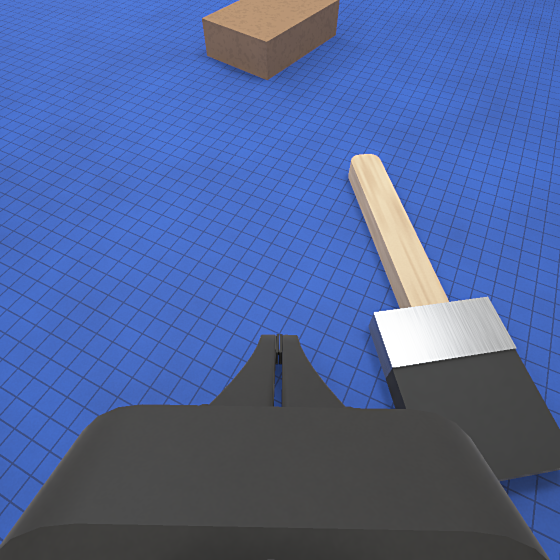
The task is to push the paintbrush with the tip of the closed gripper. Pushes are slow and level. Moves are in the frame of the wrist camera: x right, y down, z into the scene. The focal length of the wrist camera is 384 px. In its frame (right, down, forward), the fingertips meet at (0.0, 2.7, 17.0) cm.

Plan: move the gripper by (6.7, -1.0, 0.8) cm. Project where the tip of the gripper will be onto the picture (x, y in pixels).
(424, 315)

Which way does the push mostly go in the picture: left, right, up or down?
right

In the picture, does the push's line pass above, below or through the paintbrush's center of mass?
Through it

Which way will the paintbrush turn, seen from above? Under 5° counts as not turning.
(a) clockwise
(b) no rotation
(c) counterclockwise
b

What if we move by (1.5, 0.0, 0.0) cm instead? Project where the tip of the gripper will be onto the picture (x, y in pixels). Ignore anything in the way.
(312, 339)
